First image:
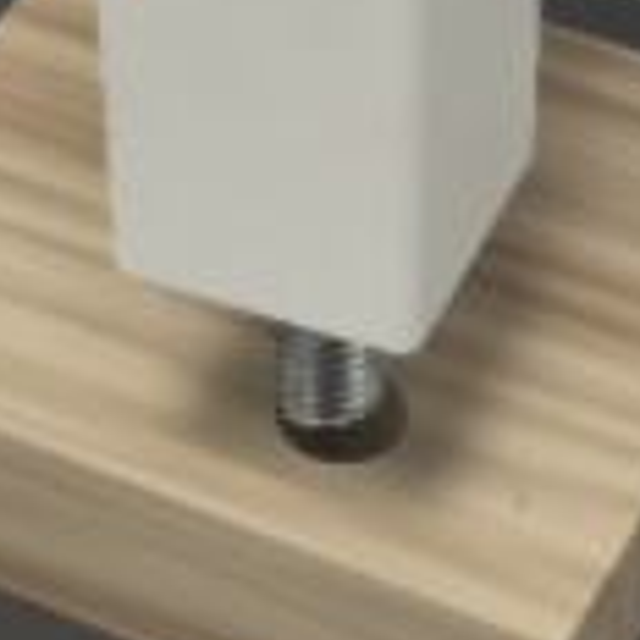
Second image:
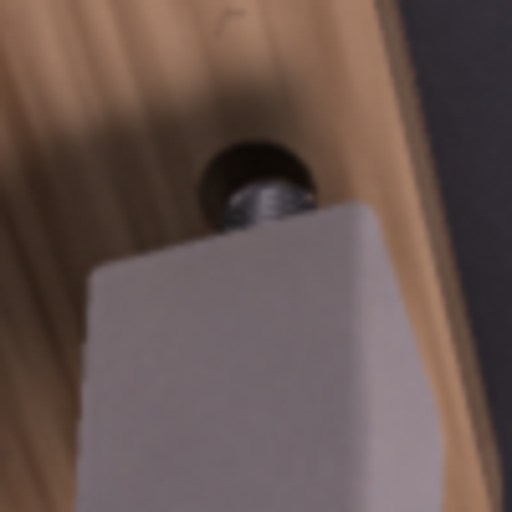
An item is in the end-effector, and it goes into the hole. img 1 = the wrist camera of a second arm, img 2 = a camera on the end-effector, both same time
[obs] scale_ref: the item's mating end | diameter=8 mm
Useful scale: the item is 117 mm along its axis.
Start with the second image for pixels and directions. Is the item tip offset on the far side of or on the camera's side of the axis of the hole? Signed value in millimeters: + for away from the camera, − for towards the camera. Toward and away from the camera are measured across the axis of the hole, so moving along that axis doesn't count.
0.2

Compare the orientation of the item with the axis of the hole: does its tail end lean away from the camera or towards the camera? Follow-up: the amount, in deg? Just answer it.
2° away

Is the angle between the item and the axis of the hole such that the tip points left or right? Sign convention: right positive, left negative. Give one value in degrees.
0

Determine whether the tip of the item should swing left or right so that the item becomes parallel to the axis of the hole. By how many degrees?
0°
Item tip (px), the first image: [327, 387]
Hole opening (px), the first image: [341, 414]
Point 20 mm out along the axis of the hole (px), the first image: [348, 200]
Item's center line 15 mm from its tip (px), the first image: [325, 222]
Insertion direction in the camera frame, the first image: [0.03, 0.54, 0.84]
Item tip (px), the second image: [273, 223]
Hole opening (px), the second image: [257, 195]
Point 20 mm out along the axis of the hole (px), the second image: [252, 345]
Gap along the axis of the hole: 3.5 mm
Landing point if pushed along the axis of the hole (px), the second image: [274, 199]
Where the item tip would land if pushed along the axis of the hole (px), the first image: [326, 422]
